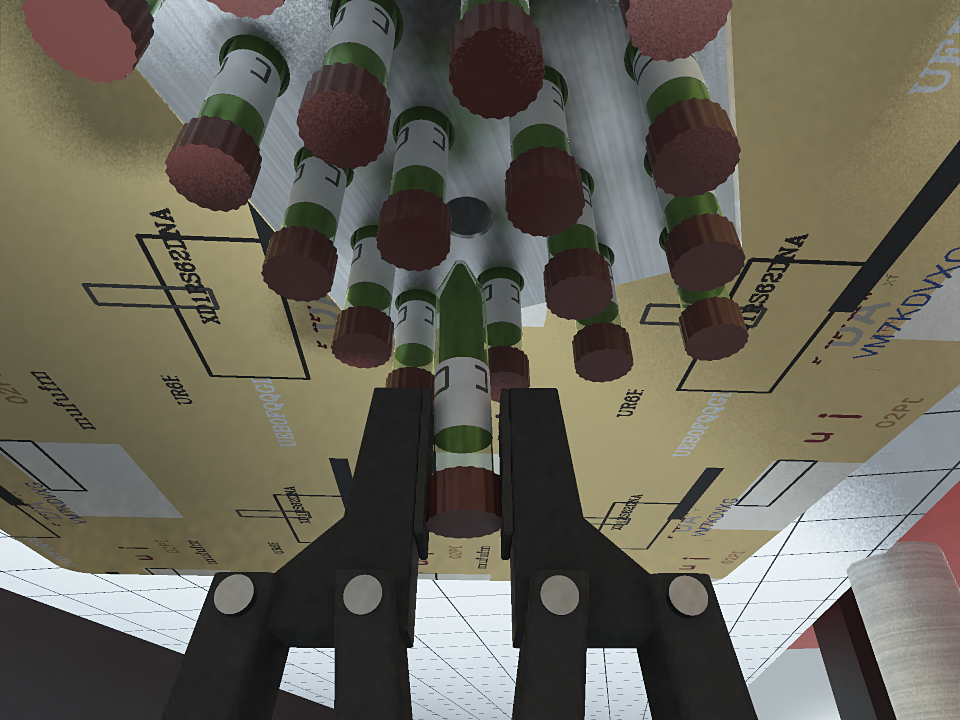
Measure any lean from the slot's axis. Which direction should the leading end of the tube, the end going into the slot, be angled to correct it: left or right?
right
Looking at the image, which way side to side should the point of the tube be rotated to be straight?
Right
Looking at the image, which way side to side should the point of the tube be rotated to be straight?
Right
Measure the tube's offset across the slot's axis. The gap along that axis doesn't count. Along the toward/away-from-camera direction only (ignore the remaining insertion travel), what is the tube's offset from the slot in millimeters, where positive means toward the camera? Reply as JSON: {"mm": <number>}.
{"mm": 1.3}
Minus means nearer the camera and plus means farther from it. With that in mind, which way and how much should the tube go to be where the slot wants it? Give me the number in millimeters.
+1.3 mm
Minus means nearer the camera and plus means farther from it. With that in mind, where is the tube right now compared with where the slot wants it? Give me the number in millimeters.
-1.3 mm
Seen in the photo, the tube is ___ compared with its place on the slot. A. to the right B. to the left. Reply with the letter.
B
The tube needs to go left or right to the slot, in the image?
Right
